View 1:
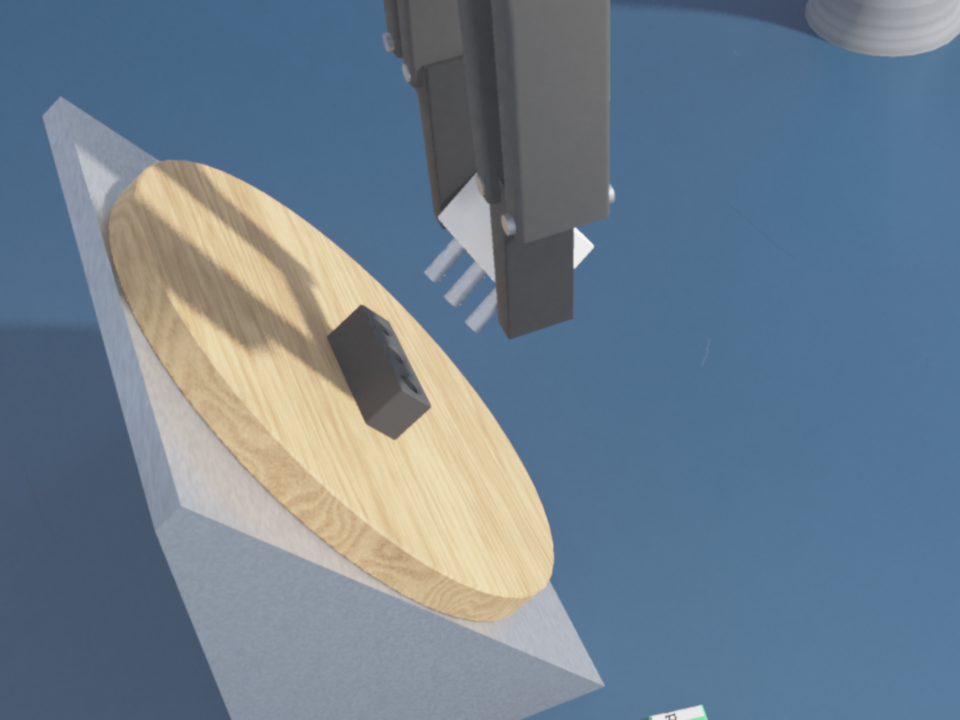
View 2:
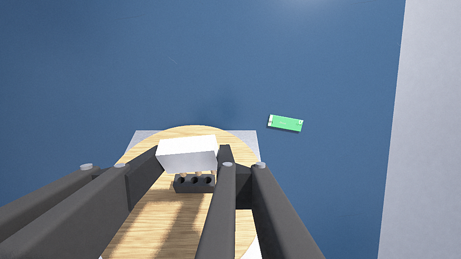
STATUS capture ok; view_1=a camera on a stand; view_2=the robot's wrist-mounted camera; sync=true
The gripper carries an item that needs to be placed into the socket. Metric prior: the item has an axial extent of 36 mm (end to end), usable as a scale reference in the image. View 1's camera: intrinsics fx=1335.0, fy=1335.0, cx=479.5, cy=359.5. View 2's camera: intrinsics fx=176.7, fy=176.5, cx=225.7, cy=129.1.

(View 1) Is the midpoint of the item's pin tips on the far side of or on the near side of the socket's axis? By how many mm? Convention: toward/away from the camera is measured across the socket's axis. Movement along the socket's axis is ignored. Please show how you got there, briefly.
View 1: leading end at (451, 302), socket at (396, 353)
View 2: leading end at (198, 173), socket at (194, 179)
Let g be the gap along the axis, d the offset away from view 1's camera, and s the offset downward in view 1
s ≈ -0.1 mm
In view 1 it looks 19.4 mm out along the axis: 0.96 g + 0.28 d = 19.4
In view 2 it looks 3.5 mm out along the axis: 0.51 g + 0.77 d + 0.38 s = 3.5
Solving: g = 23.4 mm, d = -10.9 mm
Answer: near side, 10.9 mm
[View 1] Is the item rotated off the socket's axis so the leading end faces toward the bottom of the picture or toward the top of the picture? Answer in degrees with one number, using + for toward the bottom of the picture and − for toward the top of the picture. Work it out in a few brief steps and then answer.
Leading end at (451, 302)
10 mm back along its center line: (476, 273)
If it were straight, that would be at (478, 276)
The difference has a component of 3.7 px toward the top of the picture
At about 3.9 px/mm, that's 3.7 / 3.9 = 0.9 mm
Its back end leans asin(0.9 / 10) = 5° that way, so its leading end points toward the bottom of the picture
Answer: 5
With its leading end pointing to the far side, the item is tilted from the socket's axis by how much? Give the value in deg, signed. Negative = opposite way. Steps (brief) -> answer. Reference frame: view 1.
If it were straight, the item would be seen about 77° from end-on
It's seen about 82° from end-on
Its back end leans 82 - 77 = 5° to the far side, so its leading end points to the near side
Answer: -5
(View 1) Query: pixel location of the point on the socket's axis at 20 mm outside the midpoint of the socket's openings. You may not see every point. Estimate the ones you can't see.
(449, 304)
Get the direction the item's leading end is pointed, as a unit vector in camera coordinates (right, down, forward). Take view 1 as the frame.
[-0.66, 0.73, 0.16]
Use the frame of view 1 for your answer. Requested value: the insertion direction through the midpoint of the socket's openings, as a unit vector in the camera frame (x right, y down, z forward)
[-0.72, 0.65, 0.24]
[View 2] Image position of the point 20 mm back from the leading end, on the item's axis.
(192, 158)
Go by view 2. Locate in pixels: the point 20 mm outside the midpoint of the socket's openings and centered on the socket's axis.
(190, 167)
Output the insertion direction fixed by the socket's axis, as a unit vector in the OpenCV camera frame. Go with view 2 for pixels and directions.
[0.00, 0.70, 0.71]
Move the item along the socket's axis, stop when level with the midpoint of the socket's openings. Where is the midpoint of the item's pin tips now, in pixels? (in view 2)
(201, 187)
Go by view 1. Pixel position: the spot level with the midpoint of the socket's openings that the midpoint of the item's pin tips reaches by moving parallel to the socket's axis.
(387, 361)
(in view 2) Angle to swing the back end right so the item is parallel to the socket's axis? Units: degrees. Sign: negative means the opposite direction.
7
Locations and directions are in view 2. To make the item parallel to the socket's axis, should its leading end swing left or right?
left
